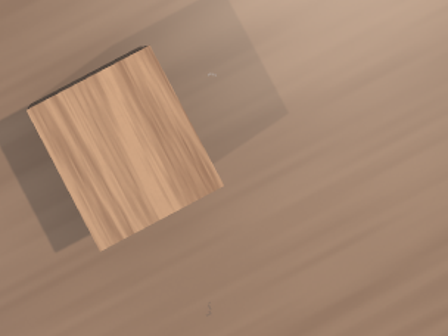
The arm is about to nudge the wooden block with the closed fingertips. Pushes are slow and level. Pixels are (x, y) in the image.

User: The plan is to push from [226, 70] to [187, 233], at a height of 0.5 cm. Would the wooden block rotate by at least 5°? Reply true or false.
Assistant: true
